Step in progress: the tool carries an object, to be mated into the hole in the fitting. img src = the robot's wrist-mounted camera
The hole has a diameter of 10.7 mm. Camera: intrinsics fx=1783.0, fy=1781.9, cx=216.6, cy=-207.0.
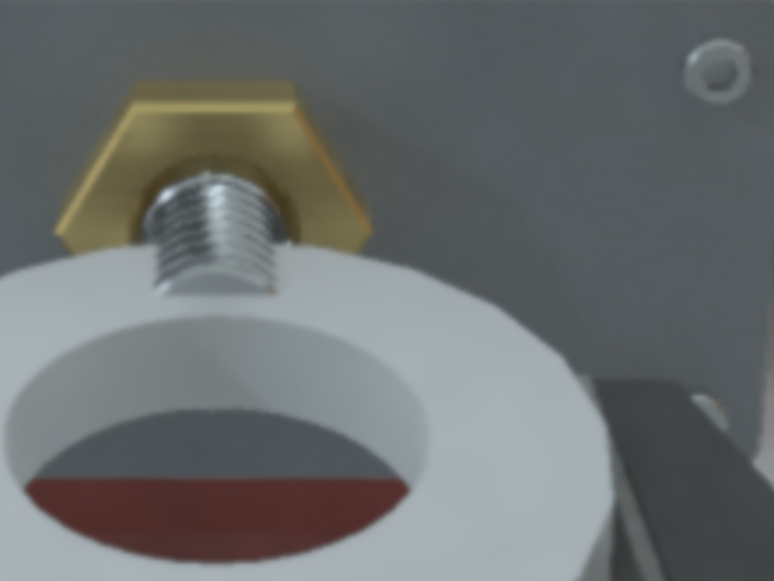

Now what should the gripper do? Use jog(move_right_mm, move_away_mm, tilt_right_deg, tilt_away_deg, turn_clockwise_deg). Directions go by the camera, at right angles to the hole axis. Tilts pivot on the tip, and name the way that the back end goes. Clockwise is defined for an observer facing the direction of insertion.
jog(0.0, 0.0, 0, 0, 0)
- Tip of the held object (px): (214, 237)
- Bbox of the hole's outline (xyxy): [135, 161, 293, 306]
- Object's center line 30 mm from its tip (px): (217, 520)
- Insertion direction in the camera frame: [0.00, -0.23, 0.97]
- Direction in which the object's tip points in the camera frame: [-0.01, -0.23, 0.97]
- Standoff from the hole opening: 0.0 cm
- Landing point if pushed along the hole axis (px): (214, 234)
